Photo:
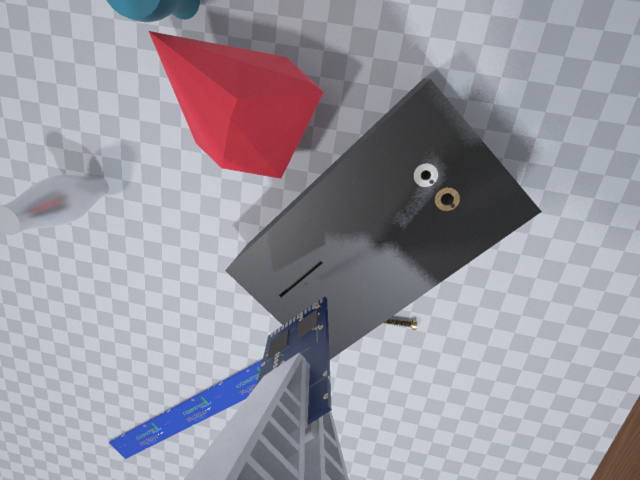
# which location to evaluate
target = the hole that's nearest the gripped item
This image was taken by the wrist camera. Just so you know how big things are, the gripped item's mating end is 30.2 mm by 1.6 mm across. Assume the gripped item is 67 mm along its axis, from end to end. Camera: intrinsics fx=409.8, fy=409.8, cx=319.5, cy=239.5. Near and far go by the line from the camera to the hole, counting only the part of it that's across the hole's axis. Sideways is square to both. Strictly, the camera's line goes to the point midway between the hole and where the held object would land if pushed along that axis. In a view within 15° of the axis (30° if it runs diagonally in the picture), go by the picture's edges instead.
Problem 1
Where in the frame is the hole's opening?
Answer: [300, 279]
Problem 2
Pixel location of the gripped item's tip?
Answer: [297, 317]
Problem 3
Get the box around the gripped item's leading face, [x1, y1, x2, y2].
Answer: [268, 295, 327, 337]
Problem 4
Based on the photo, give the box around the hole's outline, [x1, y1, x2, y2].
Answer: [278, 260, 323, 297]
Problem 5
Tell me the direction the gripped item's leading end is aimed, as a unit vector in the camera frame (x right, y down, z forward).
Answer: [0.00, -0.29, 0.96]
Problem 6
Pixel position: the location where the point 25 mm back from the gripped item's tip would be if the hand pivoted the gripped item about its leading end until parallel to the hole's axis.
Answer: [283, 354]
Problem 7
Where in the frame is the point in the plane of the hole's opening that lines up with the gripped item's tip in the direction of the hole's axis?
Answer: [311, 279]
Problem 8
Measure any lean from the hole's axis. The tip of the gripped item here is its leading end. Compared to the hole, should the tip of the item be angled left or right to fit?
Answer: Right.
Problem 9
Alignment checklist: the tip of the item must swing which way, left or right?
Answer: right
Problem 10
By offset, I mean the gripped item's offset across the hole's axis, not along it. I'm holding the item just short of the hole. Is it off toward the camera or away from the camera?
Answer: It's off toward the camera.
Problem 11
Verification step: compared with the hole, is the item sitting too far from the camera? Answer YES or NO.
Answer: NO
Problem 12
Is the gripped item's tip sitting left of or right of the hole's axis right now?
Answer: Right
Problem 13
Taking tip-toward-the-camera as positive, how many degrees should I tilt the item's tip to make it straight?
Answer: 8 degrees
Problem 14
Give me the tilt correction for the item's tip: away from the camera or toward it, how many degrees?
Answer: Toward the camera, 8°
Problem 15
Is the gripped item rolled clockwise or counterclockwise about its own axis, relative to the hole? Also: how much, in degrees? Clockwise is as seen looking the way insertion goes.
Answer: Clockwise, 7 degrees
